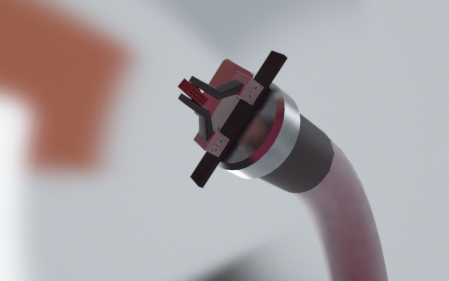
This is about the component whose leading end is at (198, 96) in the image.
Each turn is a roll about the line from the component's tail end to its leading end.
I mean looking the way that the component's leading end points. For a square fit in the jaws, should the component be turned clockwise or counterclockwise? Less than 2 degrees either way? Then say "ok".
clockwise
